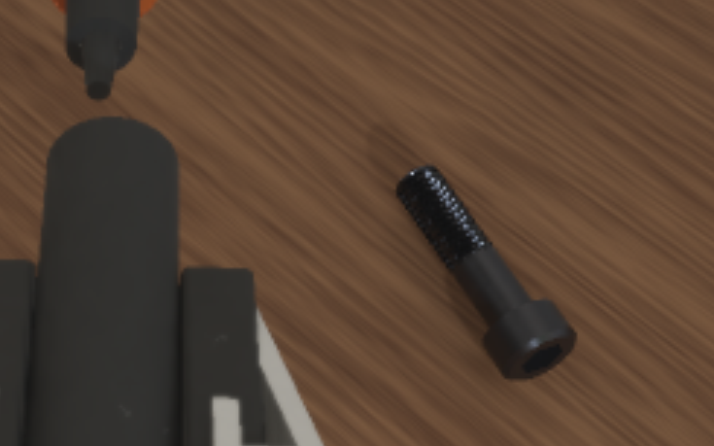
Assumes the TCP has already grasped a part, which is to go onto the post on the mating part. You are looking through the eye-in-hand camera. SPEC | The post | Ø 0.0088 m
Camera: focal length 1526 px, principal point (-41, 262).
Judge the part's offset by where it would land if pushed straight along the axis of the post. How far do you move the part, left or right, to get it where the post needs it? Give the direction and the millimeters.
1.8 mm left
